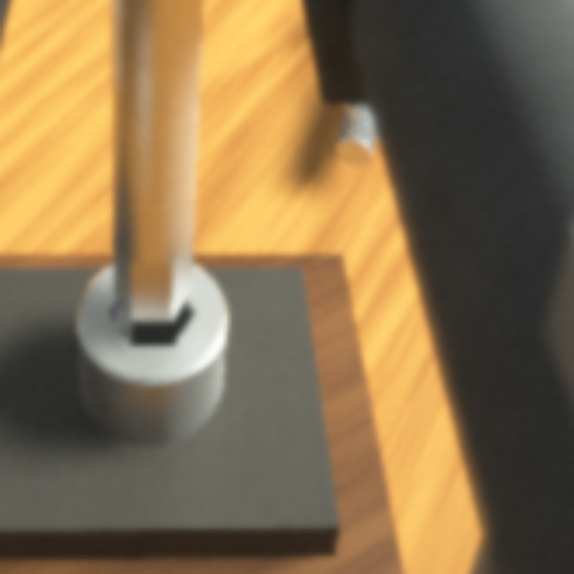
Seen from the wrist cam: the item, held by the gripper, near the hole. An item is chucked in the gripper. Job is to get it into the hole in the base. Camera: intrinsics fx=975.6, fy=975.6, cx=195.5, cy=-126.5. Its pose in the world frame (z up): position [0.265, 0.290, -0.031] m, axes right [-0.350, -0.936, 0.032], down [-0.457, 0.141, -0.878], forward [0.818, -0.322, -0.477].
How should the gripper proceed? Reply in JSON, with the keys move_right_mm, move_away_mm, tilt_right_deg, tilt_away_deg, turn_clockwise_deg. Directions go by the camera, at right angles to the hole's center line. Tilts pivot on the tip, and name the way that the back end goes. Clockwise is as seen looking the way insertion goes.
{"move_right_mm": 0.1, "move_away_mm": 0.0, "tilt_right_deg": 0, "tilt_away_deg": 0, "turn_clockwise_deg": 0}
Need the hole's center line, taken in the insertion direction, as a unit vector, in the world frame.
[0.00, 0.00, -1.00]
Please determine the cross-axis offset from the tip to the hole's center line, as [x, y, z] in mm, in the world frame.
[-0.1, -0.1, 0.0]
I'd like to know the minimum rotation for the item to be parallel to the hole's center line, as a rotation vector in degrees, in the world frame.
[0, 0, 0]
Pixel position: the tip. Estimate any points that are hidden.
(152, 294)
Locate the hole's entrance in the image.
(152, 312)
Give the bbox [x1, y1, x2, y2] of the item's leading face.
[120, 270, 183, 319]
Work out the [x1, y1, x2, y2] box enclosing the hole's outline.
[114, 283, 190, 343]
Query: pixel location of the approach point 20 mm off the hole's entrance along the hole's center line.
(154, 186)
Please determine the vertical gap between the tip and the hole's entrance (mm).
3
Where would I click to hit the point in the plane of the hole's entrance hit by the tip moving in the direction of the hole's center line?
(151, 312)
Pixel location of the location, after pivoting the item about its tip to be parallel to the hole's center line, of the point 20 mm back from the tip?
(154, 165)
